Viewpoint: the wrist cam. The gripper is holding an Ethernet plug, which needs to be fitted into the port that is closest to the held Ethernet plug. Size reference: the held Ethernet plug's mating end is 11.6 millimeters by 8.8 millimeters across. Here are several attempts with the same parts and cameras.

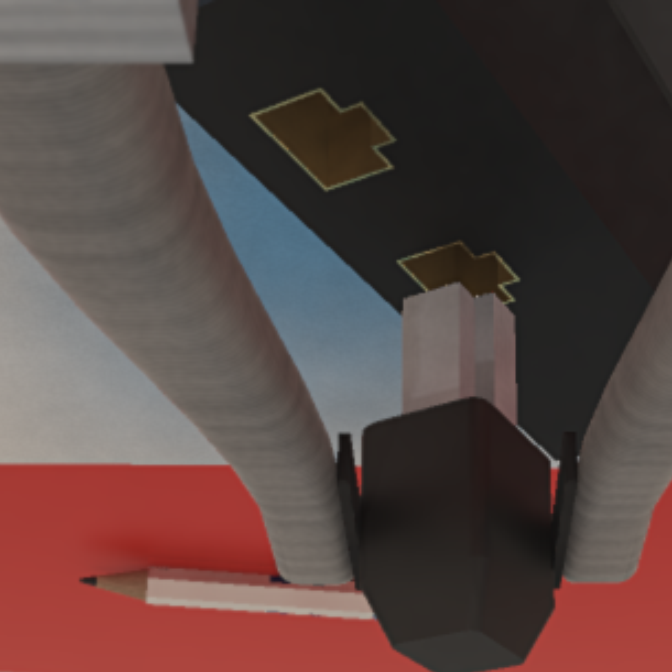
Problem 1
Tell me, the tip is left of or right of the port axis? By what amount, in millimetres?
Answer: 0 mm
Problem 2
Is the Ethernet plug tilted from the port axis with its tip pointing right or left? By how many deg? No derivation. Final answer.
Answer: 0 degrees
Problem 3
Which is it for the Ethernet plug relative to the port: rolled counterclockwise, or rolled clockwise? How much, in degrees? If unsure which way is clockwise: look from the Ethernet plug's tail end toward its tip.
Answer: 0 degrees
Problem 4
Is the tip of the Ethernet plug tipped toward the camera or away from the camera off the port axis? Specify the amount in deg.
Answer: 0 degrees
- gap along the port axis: 4 mm

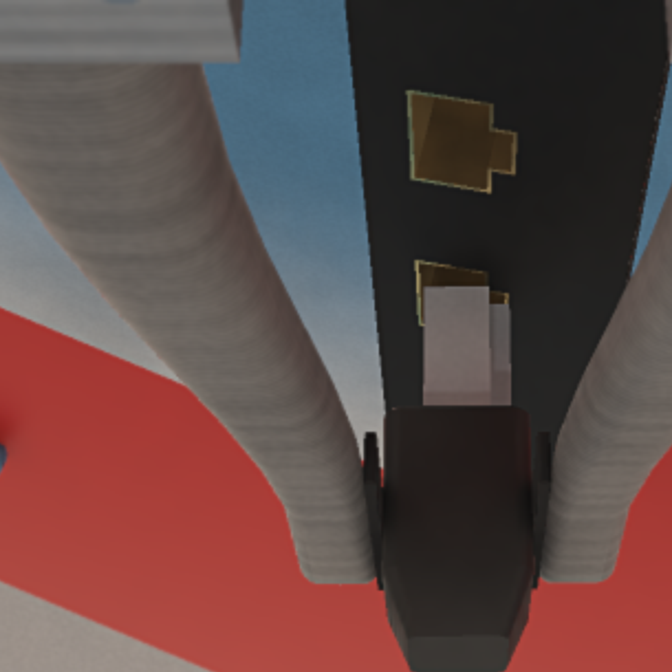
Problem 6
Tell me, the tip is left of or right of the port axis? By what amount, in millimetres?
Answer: right, 1 mm
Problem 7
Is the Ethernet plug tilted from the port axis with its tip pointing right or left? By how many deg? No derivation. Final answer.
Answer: left, 11 degrees
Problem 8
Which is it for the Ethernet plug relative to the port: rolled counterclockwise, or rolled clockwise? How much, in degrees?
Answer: 0 degrees
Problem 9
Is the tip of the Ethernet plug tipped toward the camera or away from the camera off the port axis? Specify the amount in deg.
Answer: away, 2 degrees
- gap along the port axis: 3 mm

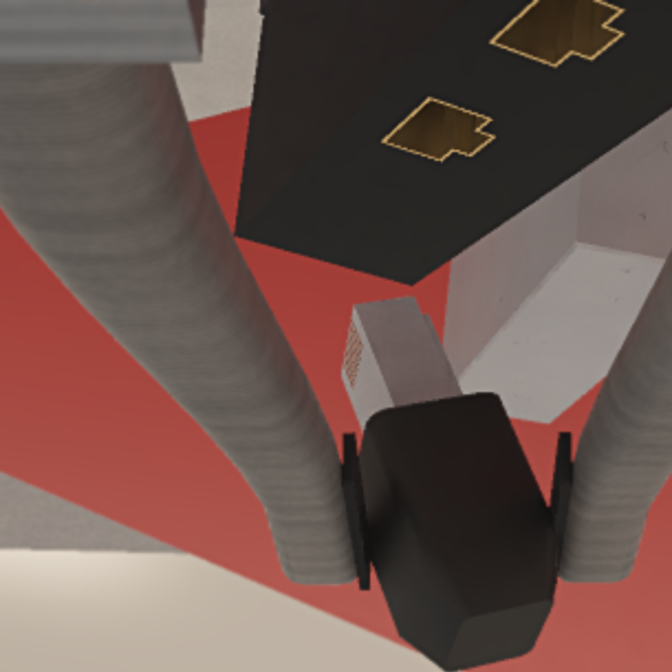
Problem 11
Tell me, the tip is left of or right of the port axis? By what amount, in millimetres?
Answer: left, 4 mm
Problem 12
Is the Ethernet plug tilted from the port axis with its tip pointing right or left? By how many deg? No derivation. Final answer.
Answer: left, 23 degrees
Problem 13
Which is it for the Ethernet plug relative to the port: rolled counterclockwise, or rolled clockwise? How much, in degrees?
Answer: counterclockwise, 14 degrees
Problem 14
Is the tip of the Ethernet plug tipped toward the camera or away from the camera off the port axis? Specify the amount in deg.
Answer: away, 20 degrees
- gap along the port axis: 25 mm

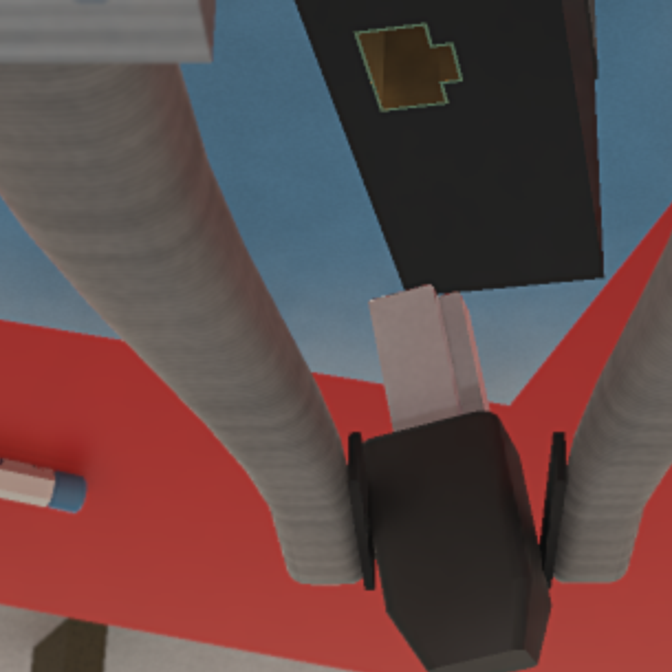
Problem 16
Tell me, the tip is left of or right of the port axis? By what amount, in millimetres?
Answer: right, 1 mm
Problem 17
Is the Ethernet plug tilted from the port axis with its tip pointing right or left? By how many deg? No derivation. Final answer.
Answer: left, 11 degrees
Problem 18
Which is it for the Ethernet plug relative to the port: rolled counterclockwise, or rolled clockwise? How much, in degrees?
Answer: counterclockwise, 2 degrees
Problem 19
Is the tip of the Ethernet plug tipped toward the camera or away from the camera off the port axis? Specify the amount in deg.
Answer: toward, 7 degrees
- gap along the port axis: 27 mm

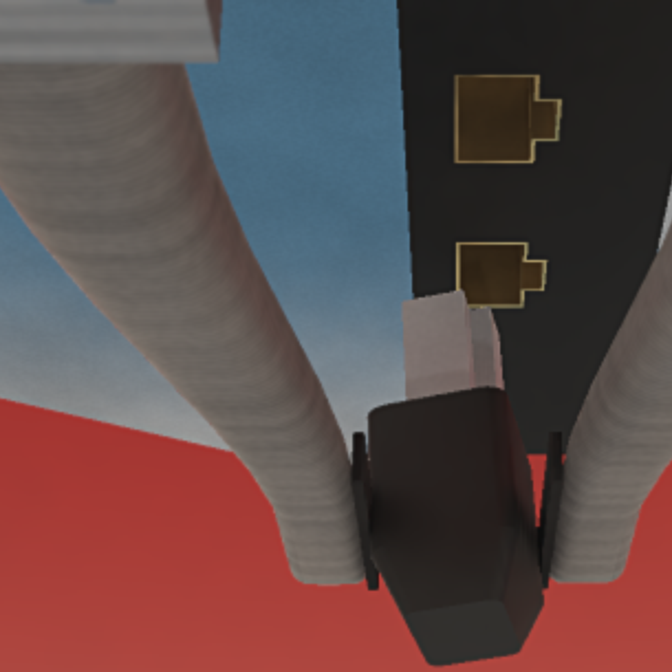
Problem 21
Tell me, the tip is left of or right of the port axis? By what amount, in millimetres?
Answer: left, 5 mm
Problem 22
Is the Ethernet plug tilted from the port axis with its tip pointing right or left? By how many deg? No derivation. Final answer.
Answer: left, 3 degrees
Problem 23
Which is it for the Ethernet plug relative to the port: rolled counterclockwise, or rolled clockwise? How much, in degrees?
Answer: counterclockwise, 12 degrees
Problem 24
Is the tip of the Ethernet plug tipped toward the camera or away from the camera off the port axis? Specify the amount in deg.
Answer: away, 9 degrees
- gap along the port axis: 7 mm

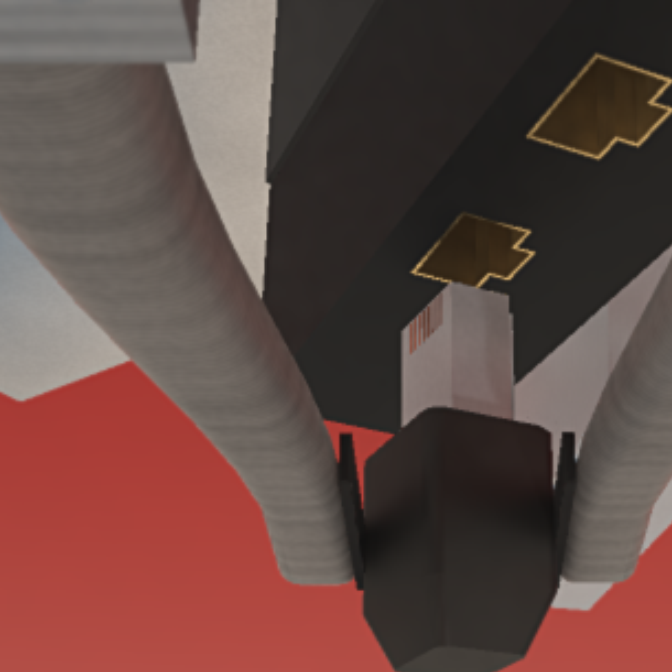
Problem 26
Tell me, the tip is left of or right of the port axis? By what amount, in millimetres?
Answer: left, 2 mm
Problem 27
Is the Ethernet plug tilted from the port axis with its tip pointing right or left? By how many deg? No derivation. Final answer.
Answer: left, 1 degree
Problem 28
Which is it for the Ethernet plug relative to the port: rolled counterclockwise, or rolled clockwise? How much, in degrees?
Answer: clockwise, 2 degrees
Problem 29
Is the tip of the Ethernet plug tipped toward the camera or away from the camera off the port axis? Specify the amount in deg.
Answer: toward, 2 degrees
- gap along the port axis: 5 mm

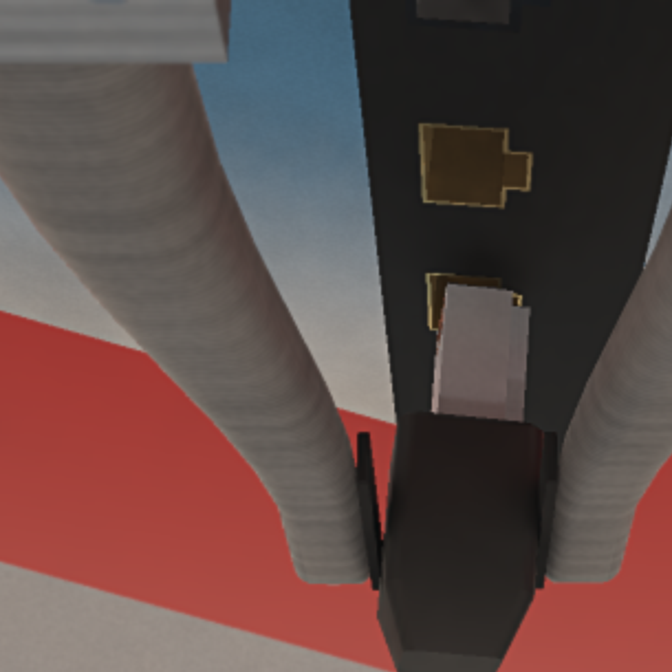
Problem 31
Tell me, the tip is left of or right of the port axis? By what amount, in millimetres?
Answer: right, 1 mm
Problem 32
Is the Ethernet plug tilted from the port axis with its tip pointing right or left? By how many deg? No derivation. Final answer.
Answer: left, 1 degree
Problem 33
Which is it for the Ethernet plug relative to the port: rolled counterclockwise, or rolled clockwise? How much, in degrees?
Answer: clockwise, 6 degrees
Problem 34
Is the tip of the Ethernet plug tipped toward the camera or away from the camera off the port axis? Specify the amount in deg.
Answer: toward, 1 degree
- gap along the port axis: 2 mm

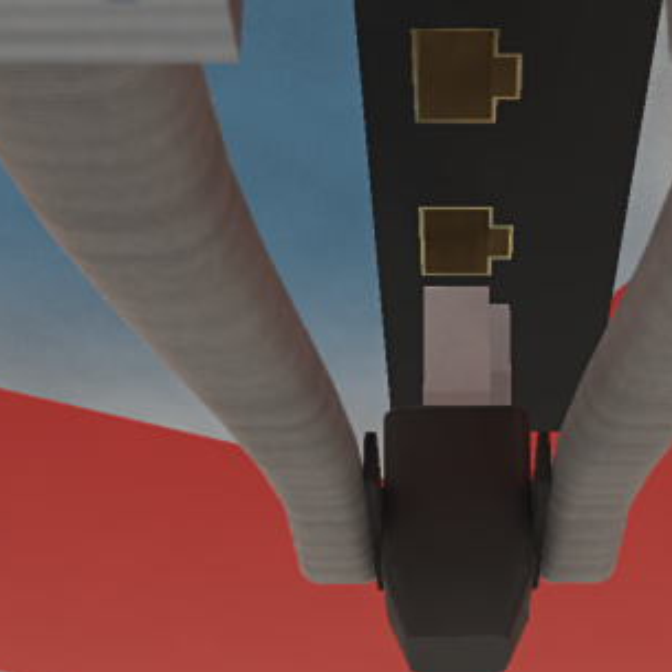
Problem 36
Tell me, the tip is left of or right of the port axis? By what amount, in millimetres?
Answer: 0 mm
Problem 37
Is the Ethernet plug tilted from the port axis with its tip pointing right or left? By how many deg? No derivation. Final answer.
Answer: 0 degrees
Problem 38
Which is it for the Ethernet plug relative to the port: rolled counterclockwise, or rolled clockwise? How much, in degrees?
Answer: 0 degrees
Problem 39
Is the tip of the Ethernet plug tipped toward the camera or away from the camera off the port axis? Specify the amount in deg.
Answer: 0 degrees
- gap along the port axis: 9 mm
